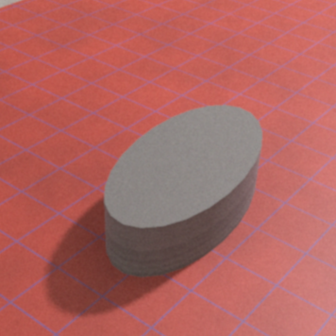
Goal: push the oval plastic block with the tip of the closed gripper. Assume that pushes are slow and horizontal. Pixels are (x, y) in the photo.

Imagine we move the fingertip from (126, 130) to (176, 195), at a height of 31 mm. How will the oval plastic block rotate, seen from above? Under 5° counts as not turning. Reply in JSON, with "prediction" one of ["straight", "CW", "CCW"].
{"prediction": "CCW"}
